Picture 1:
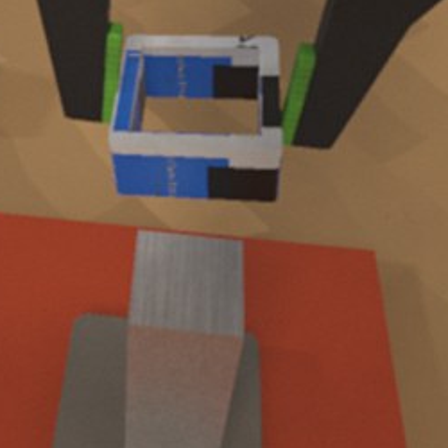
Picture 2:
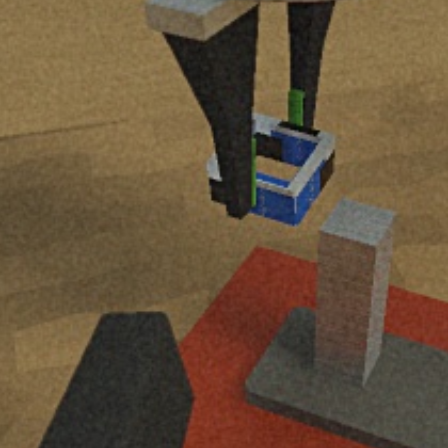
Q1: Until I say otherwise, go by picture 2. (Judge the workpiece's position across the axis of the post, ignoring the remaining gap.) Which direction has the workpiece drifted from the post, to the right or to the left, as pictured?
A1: It has drifted to the left.
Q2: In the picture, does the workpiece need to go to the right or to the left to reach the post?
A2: It needs to go to the right.
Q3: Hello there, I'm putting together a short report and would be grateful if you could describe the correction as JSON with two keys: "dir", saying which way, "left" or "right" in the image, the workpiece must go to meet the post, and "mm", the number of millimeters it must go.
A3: {"dir": "right", "mm": 24.9}
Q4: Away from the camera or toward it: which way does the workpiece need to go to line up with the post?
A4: toward
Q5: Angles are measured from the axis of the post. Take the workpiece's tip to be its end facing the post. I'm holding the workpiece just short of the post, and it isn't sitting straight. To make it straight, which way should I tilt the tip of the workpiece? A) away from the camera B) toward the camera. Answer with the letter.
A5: B
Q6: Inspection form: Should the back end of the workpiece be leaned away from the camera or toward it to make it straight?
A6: The back end should be leaned 5° away from the camera.
